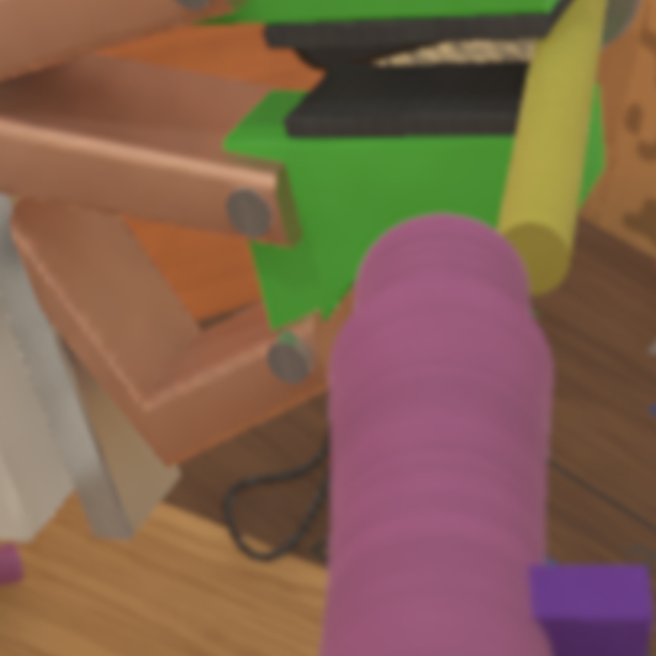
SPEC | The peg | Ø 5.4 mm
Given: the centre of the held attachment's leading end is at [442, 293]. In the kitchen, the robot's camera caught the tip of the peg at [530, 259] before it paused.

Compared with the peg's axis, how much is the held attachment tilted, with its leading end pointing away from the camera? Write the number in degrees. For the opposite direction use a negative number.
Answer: -1
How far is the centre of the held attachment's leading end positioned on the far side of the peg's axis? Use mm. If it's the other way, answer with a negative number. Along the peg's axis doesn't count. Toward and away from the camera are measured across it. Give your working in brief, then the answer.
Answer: Leading end at [442, 293], peg at [530, 259]
Gap along the axis ≈ 7.7 mm
Pushed straight on, it lands at [456, 232]
Its miss has a component of 9.9 px towards the camera
Scale that way ≈ 13.62 px/mm
Offset = 9.9 / 13.62 = 0.7 mm
Answer: -0.7
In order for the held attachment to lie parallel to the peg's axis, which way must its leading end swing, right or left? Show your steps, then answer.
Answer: Leading end at [442, 293]
30 mm back along its center line: [436, 611]
If it were straight, that would be at [372, 594]
The difference has a component of 66.2 px right
At about 18.46 px/mm, that's 66.2 / 18.46 = 3.6 mm
Its rear end leans asin(3.6 / 30) = 7° that way, so its leading end points left
Answer: right
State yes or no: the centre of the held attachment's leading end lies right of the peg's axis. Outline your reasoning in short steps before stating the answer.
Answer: Leading end at [442, 293], peg at [530, 259]
Gap along the axis ≈ 7.7 mm
Pushed straight on, it lands at [456, 232]
Its miss has a component of 78.2 px left
Scale that way ≈ 14.44 px/mm
Offset = 78.2 / 14.44 = 5.4 mm
Answer: no
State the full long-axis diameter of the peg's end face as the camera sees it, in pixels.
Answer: 77 px
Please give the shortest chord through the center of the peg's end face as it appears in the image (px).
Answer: 72 px
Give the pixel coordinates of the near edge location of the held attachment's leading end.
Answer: [456, 212]
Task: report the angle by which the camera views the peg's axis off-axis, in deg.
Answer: 30°
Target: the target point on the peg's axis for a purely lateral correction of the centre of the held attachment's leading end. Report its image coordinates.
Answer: [520, 320]
